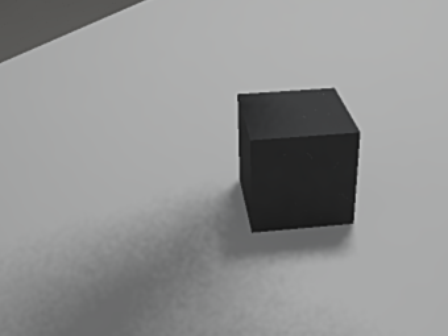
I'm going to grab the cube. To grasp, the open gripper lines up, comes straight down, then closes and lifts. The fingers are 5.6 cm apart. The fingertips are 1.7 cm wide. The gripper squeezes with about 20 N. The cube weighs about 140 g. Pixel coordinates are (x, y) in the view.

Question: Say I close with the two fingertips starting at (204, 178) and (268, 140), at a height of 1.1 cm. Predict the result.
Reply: A finger catches its edge, and pushes it aside.
